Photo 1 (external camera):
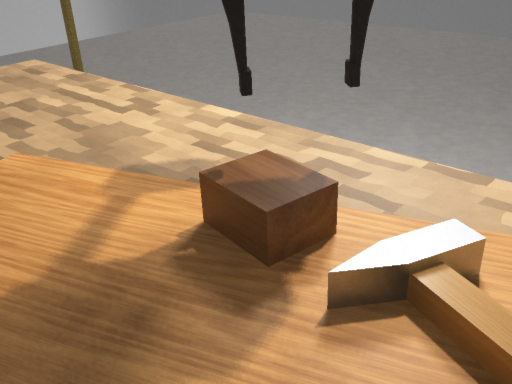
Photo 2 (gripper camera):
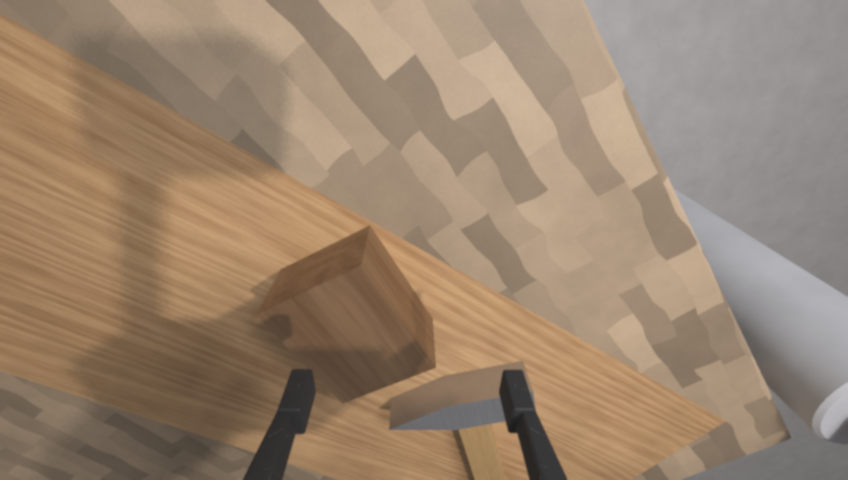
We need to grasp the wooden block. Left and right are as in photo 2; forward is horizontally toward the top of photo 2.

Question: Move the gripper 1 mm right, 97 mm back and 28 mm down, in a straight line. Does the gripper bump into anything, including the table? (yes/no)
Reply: no
